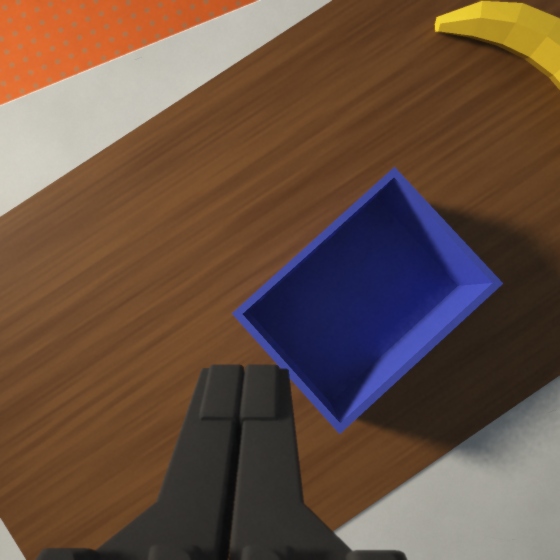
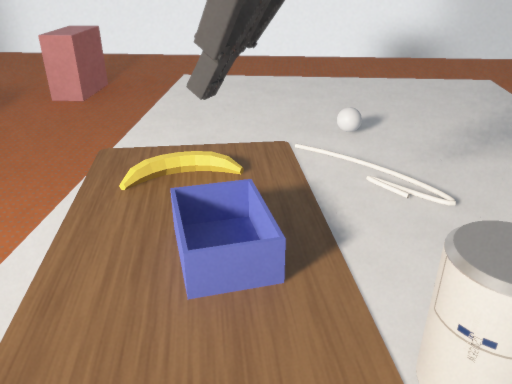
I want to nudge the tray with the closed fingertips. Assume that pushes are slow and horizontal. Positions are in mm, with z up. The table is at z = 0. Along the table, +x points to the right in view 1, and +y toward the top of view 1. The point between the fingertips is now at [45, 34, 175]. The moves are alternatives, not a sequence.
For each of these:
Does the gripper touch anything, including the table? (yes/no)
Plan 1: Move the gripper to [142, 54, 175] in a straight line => no
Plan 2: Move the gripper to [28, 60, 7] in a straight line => yes
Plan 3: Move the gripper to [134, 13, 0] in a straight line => yes
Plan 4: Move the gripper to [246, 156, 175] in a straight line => no
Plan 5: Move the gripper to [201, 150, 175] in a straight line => no
